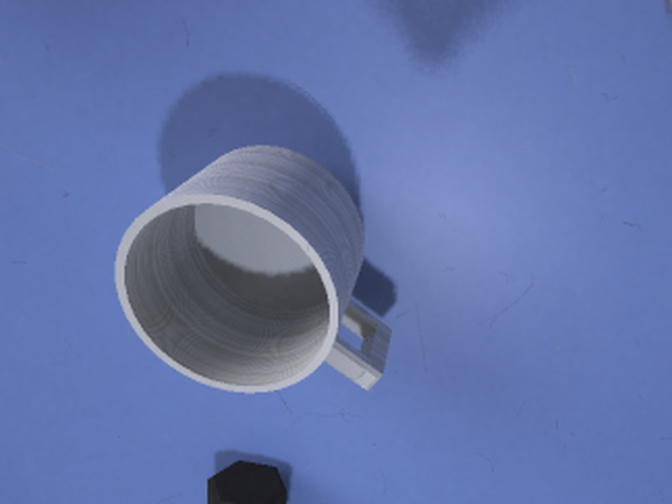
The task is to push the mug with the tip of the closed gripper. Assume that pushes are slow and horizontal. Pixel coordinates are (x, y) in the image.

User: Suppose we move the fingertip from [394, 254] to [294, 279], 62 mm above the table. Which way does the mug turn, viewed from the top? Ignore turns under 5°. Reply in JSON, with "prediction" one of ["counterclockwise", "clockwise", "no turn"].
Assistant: {"prediction": "no turn"}
